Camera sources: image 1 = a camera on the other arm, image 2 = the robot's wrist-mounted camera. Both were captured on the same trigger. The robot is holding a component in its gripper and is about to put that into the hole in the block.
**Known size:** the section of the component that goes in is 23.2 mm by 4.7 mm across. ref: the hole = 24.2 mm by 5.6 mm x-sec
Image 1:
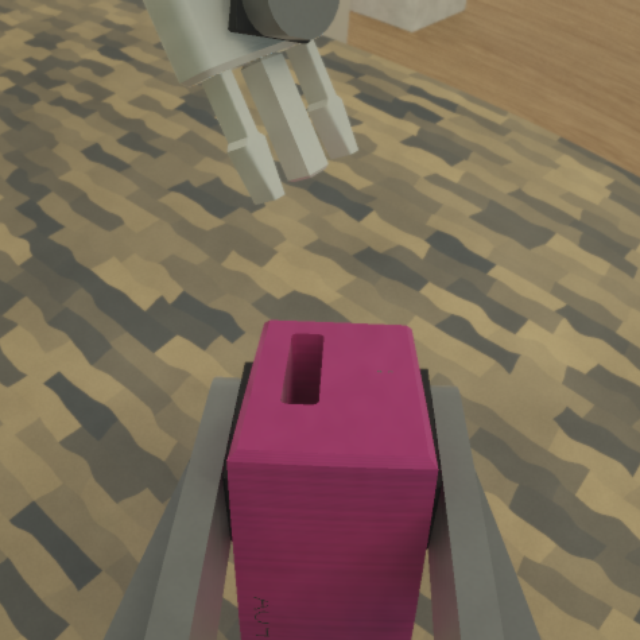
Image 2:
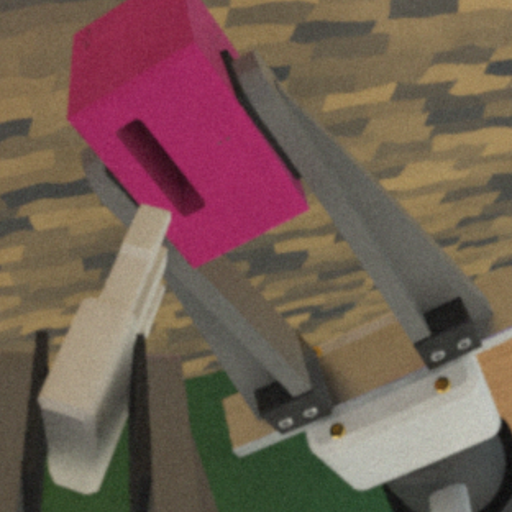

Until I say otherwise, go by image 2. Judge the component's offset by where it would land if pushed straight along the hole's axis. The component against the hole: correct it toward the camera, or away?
away
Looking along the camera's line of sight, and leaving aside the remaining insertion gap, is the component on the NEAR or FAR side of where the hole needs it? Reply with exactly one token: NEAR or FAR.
NEAR
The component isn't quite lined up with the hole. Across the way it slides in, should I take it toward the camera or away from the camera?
away
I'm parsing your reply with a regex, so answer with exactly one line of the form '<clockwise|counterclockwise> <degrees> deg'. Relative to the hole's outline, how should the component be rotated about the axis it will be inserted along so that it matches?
counterclockwise 37.2 deg
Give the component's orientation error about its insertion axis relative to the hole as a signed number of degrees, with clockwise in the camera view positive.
37.2°
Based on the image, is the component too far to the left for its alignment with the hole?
Yes
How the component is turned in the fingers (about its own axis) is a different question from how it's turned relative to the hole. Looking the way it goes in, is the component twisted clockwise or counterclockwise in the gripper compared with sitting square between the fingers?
It's twisted counterclockwise in the gripper.
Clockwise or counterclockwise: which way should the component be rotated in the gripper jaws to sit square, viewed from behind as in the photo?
Clockwise
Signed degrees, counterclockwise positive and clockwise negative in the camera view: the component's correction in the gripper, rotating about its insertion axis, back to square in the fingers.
-2.3°
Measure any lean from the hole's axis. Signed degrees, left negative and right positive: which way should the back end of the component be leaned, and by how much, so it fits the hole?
+20.9°
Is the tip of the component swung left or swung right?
It's swung right.
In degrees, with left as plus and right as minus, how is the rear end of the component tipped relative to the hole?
+20.9°
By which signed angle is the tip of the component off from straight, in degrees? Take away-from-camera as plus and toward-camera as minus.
-11.1°
